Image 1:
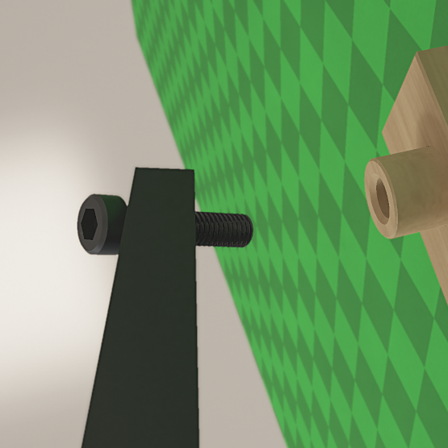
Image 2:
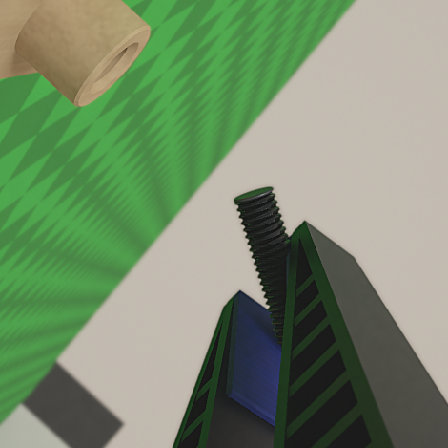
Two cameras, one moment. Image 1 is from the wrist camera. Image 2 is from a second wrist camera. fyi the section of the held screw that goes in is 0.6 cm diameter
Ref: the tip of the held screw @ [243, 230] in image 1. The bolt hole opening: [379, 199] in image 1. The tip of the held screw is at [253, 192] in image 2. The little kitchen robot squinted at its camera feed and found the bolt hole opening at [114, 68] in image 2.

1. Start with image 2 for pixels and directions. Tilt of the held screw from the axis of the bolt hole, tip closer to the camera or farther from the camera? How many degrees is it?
Closer, 11°

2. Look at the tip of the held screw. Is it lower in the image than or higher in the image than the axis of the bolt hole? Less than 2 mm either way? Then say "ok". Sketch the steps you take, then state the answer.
Tip at [253, 192], bolt hole at [114, 68]
Gap along the axis ≈ 25.0 mm
Pushed straight in, it lands at [116, 66]
Its miss has a component of 2.1 px up in the image
Scale that way ≈ 7.46 px/mm
Offset = 2.1 / 7.46 = 0.3 mm
Answer: ok

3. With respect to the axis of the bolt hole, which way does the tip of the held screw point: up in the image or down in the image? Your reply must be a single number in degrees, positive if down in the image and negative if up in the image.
-30
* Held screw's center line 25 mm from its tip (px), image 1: [114, 225]
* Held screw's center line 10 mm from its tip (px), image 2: [274, 262]
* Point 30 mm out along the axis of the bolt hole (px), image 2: [279, 219]
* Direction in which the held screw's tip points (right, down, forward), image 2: [-0.29, -0.94, -0.15]
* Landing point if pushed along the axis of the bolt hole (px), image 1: [378, 199]

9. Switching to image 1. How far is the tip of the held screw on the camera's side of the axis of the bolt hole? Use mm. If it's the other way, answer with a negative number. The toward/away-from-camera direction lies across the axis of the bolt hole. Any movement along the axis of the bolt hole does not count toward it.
-0.3
